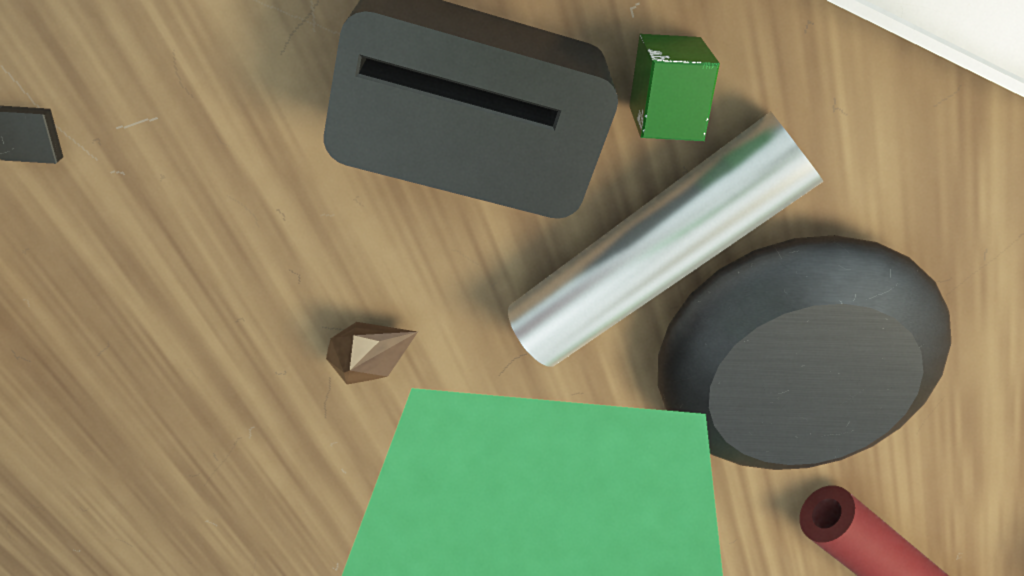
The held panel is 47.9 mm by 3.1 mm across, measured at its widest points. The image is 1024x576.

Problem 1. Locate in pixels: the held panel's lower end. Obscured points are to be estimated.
(555, 407)
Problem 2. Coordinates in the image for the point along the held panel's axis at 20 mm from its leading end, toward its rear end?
(543, 500)
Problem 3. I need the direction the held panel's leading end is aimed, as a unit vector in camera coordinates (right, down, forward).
[0.13, -0.54, 0.83]
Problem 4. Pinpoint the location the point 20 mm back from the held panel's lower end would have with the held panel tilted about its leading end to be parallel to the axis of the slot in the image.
(561, 501)
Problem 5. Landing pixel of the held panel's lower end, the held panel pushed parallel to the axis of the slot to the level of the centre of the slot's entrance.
(539, 176)
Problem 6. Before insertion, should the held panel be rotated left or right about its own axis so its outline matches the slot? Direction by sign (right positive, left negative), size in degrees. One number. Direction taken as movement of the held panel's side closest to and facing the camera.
16
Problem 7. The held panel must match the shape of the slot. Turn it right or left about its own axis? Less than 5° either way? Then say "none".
Right
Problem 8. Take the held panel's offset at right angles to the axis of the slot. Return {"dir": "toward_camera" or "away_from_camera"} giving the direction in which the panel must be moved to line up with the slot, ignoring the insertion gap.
{"dir": "toward_camera"}
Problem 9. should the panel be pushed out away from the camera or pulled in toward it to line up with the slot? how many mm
pulled in toward the camera, 21 mm
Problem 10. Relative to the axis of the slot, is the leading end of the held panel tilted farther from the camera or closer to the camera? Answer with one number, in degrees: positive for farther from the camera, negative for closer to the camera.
0
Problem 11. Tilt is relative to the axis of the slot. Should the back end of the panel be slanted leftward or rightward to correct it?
It should be slanted rightward.
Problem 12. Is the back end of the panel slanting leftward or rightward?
It slants leftward.
